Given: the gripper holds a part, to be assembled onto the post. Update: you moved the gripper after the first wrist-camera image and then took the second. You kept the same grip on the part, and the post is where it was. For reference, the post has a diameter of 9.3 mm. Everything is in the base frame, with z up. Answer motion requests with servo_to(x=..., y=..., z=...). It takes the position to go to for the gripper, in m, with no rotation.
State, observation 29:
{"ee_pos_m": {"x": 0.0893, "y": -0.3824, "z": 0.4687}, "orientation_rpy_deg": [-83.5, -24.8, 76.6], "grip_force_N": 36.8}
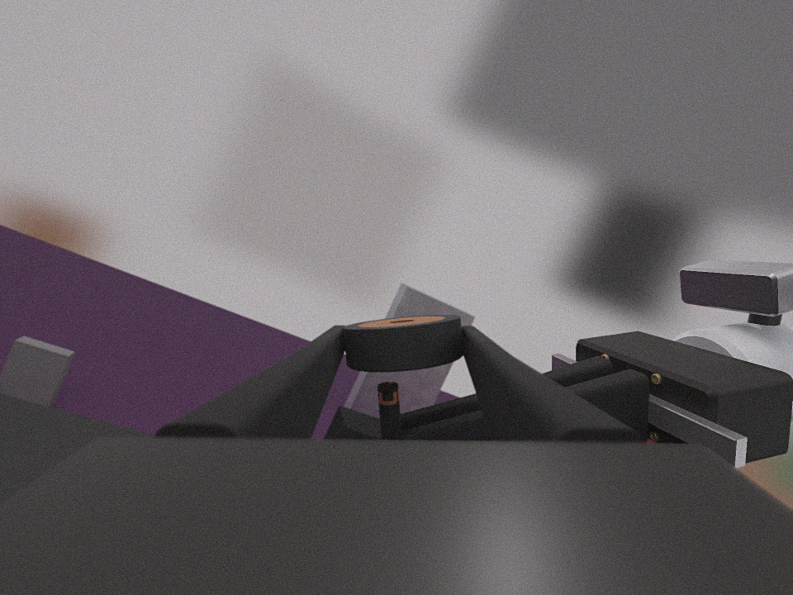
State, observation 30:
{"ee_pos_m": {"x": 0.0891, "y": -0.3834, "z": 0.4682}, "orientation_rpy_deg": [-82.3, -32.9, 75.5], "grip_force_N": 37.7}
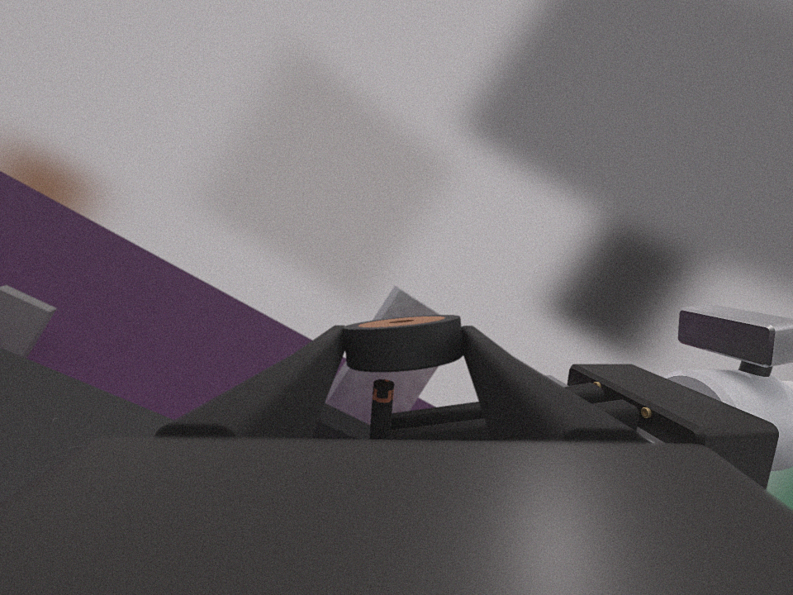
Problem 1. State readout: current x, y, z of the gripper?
{"x": 0.0891, "y": -0.3834, "z": 0.4682}

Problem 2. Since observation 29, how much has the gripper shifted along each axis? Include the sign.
{"x": -0.0002, "y": -0.0010, "z": -0.0005}
